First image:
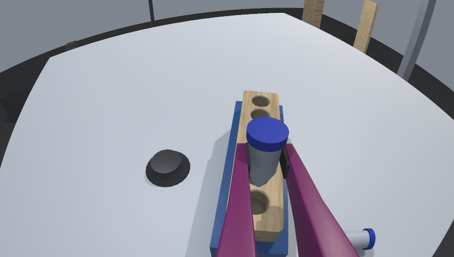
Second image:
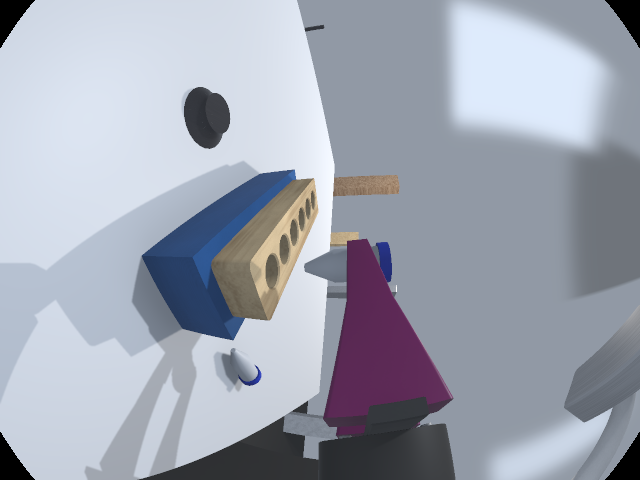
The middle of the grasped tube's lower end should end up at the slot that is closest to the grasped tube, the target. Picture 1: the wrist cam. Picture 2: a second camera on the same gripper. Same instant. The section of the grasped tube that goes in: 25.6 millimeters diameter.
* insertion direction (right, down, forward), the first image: [-0.01, 0.73, 0.68]
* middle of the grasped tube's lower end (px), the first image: x=258, y=184
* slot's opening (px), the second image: x=273, y=271
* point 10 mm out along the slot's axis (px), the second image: x=284, y=271
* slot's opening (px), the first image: x=255, y=202
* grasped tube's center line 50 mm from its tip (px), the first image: x=265, y=143
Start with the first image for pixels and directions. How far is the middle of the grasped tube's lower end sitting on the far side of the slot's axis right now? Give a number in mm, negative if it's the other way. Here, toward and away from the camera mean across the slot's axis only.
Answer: 4
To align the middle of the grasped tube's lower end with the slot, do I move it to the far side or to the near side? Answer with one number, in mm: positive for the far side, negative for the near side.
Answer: -4
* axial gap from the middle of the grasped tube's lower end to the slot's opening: 25 mm
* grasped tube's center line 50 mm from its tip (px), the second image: x=370, y=263
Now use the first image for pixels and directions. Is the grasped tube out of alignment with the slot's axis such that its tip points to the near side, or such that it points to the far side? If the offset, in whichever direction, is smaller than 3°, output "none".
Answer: near side
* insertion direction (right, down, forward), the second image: [-0.98, 0.02, 0.20]
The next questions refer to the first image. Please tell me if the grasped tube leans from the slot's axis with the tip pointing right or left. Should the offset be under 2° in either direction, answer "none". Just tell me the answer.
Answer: none
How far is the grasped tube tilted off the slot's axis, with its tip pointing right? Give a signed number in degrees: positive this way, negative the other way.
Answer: 1
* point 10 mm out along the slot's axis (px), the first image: x=257, y=197
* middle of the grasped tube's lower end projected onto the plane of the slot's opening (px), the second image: x=274, y=267
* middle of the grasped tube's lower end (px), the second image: x=305, y=267
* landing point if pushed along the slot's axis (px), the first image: x=255, y=197
